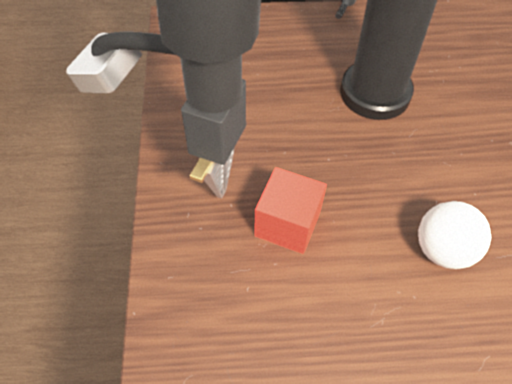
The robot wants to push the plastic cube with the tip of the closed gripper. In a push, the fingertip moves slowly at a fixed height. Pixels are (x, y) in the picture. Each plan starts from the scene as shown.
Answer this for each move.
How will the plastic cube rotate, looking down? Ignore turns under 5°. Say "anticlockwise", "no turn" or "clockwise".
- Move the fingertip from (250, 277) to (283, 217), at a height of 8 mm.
clockwise
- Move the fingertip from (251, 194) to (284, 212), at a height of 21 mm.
no turn
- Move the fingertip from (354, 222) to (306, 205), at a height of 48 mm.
no turn
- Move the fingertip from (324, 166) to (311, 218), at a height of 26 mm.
clockwise
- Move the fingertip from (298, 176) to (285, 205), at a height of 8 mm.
anticlockwise
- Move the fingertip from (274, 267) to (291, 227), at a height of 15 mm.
anticlockwise
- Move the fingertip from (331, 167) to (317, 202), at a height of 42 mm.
clockwise
